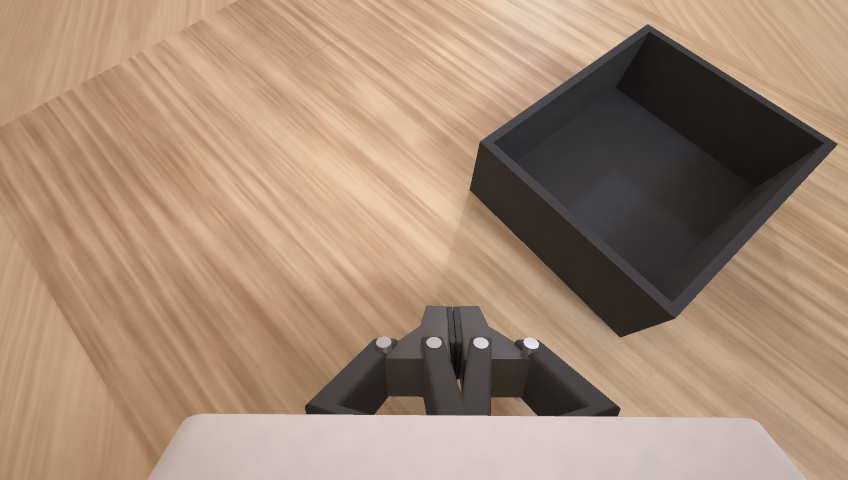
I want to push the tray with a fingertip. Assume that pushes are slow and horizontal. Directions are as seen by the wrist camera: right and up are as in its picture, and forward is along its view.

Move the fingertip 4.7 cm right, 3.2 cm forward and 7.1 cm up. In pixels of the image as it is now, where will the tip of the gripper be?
(552, 150)

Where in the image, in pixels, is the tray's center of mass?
(628, 176)

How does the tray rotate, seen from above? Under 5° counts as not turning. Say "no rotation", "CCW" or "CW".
CW

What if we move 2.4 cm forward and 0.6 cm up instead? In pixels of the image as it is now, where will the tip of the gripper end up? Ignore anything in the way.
(447, 298)

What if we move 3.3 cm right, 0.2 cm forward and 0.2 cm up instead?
(541, 318)
